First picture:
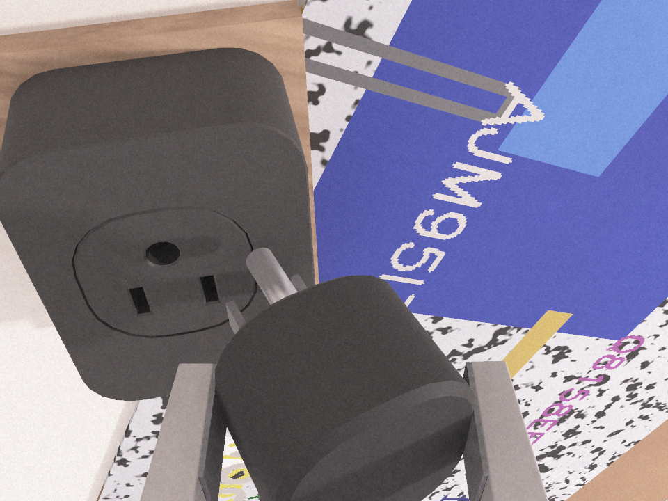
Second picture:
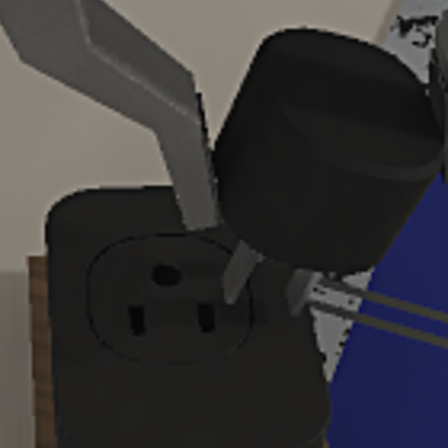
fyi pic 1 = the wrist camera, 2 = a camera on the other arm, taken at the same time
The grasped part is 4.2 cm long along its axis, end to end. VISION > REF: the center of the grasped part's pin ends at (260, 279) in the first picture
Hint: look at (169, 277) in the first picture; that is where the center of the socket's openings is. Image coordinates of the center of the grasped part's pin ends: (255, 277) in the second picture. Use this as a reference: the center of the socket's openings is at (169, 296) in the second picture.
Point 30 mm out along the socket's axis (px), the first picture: (178, 425)
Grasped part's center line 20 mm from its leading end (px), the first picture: (311, 361)
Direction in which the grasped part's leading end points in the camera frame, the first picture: [-0.47, -0.63, 0.62]
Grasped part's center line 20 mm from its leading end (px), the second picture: (298, 198)
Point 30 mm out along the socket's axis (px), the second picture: (177, 173)
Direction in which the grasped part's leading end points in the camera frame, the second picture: [-0.30, 0.58, 0.75]
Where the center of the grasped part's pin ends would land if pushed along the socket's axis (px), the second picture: (253, 292)
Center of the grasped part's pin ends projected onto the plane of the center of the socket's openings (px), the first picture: (257, 262)

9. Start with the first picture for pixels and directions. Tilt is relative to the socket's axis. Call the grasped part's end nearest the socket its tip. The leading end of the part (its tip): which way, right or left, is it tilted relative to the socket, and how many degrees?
Left, 16.3°

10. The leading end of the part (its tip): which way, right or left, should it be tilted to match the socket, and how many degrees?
Right, 16.3°

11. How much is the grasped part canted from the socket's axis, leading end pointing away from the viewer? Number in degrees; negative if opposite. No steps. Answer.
+1.3

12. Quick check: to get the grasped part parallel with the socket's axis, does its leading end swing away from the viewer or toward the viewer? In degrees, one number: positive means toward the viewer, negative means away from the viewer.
+1.3

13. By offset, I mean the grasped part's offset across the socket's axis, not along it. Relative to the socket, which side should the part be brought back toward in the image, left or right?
Left

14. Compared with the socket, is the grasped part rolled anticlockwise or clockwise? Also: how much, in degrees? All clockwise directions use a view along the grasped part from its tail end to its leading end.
0.7° clockwise

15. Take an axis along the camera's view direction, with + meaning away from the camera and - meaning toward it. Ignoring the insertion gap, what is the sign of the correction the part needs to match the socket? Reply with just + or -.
+

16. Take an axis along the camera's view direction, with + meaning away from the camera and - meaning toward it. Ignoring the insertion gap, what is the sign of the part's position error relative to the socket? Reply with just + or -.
-
